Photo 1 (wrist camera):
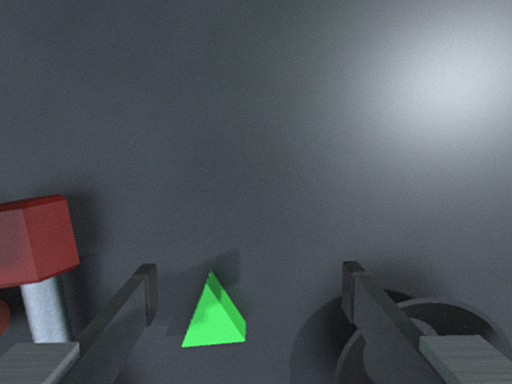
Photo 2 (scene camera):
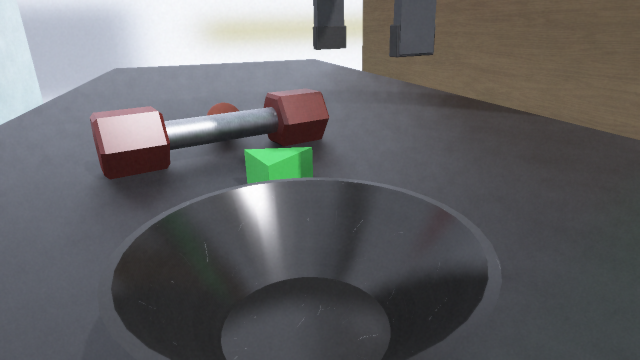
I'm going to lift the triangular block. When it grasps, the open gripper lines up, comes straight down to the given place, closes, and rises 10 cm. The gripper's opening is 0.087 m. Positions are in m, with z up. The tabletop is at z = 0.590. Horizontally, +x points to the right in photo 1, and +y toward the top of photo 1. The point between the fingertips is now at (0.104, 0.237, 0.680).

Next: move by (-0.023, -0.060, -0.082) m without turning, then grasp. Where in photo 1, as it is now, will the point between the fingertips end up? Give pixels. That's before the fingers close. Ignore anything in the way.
(217, 320)

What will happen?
It's held firmly, and lifts cleanly.
